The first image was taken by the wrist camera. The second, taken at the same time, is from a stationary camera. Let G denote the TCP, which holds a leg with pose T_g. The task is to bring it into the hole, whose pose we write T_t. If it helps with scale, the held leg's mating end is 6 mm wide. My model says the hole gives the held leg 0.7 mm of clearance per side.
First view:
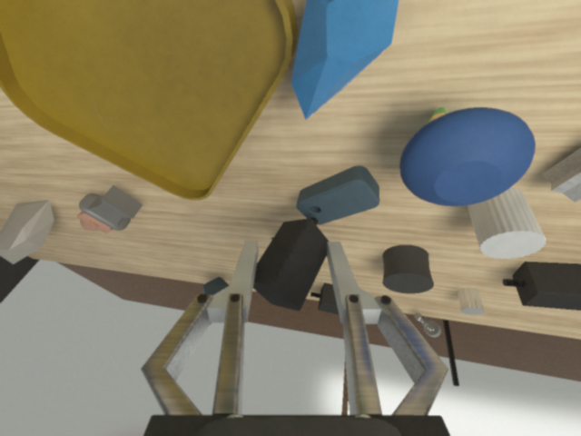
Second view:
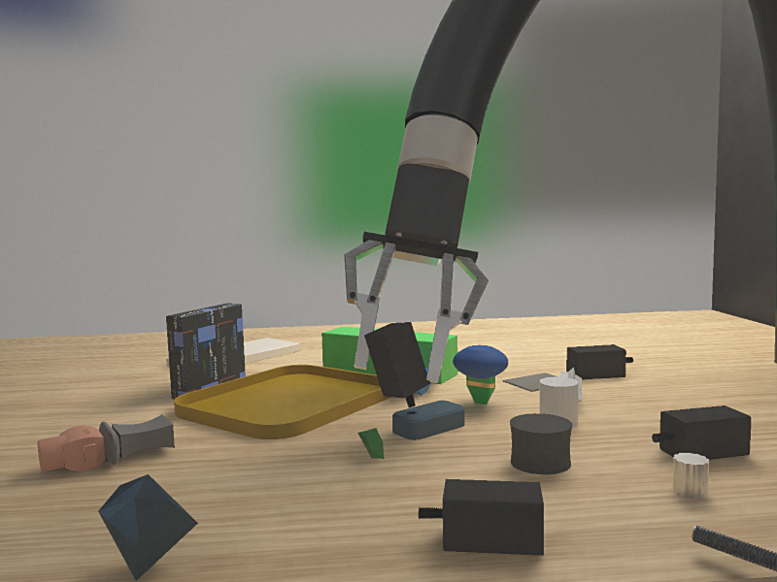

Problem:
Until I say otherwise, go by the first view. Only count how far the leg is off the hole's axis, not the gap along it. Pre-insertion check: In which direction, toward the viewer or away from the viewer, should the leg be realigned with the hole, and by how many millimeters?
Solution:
Toward the viewer, 3.3 mm

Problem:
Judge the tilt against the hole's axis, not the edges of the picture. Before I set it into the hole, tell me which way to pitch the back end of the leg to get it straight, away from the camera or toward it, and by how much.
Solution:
Toward the camera by 2°

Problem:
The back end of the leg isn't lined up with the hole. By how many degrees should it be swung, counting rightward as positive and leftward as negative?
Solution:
+16°
